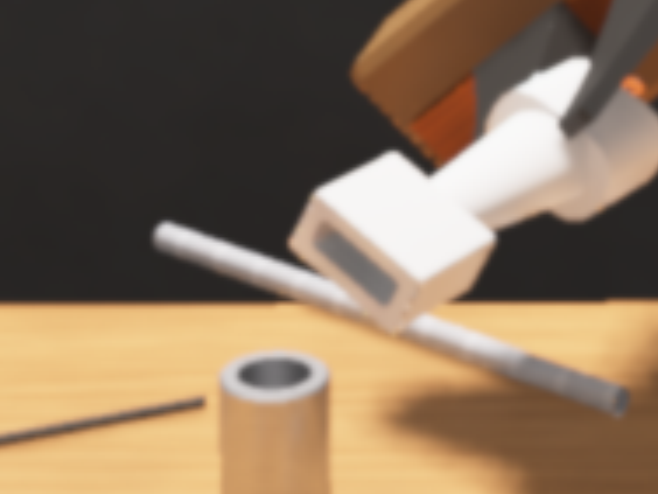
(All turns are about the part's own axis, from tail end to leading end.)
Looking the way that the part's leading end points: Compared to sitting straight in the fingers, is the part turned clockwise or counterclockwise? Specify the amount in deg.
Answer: Clockwise, 20.4 degrees
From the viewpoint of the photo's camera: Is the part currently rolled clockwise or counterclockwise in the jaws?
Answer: Counterclockwise
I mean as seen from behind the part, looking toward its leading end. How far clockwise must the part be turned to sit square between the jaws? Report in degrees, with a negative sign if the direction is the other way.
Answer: -20.4
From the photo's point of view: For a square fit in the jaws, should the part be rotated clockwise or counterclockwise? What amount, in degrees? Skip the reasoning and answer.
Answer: Clockwise, 20.4 degrees
